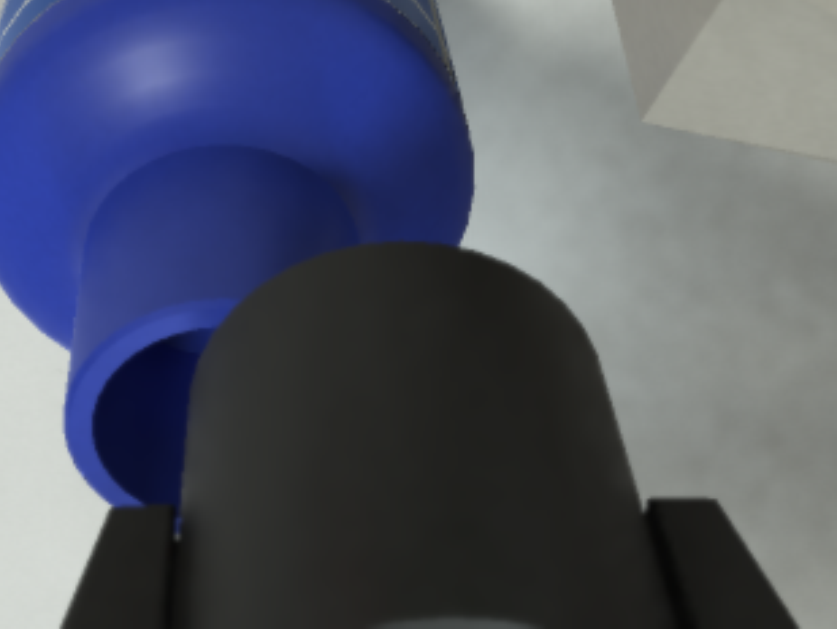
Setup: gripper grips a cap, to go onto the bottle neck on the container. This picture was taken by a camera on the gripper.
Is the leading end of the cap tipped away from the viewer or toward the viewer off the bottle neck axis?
Away
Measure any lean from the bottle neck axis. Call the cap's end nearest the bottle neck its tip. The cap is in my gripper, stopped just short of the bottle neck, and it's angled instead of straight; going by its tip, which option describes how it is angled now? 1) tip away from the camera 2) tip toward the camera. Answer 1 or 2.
1
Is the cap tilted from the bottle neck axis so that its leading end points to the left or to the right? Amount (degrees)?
Right, 1.8 degrees
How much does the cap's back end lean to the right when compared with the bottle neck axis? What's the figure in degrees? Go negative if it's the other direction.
-1.8
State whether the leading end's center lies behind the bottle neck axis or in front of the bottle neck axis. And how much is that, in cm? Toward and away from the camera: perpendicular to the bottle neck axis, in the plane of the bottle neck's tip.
In front, 0.81 cm
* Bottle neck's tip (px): (223, 428)
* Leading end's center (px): (396, 412)
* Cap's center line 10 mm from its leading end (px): (409, 536)
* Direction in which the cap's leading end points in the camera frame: [-0.01, -0.42, 0.91]
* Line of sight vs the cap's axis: 40.5 degrees
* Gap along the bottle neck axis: 0.81 cm
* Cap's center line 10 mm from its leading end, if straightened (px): (415, 543)
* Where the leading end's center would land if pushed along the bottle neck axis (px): (383, 322)
